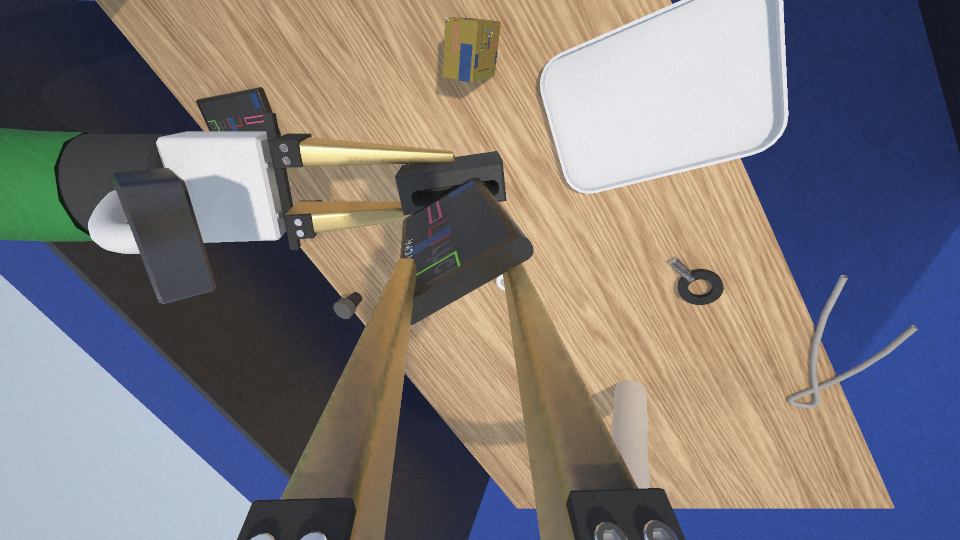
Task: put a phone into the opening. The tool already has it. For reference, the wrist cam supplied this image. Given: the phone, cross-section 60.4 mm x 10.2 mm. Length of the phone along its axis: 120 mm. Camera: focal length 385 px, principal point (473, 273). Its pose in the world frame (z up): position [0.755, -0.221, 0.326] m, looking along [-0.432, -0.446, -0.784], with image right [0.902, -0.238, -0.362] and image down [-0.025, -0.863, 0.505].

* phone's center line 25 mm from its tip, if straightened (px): (440, 216)
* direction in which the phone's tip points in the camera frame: [-0.14, -0.42, 0.90]

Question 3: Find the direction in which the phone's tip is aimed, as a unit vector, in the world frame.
[-0.51, -0.01, -0.86]

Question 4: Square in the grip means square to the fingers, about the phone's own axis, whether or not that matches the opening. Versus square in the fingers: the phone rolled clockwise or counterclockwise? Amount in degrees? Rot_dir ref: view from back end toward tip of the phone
counterclockwise, 29 degrees

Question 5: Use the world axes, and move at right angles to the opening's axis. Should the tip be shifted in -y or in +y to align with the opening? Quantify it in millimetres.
+y, 1.5 mm
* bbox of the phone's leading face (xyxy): [403, 177, 482, 231]
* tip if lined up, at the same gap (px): (455, 199)

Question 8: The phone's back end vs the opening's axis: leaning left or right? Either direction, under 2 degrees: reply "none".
right

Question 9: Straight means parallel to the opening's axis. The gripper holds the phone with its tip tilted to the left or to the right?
The tip is tilted to the left.

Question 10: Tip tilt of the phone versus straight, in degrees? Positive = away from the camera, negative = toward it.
+3°

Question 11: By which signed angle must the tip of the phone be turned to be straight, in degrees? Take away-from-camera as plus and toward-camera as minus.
-3°
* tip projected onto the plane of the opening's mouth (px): (443, 198)
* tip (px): (442, 204)

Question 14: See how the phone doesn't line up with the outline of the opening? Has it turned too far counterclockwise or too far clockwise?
counterclockwise

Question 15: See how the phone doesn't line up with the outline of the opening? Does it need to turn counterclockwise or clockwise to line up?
clockwise

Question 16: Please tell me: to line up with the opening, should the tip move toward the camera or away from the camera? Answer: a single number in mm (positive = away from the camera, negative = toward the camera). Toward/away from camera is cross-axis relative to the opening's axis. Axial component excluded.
-4.5

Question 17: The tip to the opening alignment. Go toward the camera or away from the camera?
toward
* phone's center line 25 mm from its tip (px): (445, 215)
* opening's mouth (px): (455, 193)
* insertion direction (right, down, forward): [-0.03, -0.45, 0.89]

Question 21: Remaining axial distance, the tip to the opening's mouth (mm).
Hard to tell from this far: about 0 to 18 mm. A closer look would settle it.

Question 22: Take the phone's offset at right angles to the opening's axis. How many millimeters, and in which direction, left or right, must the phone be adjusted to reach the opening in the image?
8.0 mm, right

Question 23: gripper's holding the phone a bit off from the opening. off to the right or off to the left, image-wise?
to the left

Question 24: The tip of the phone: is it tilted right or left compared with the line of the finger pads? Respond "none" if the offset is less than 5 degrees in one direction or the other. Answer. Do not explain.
left
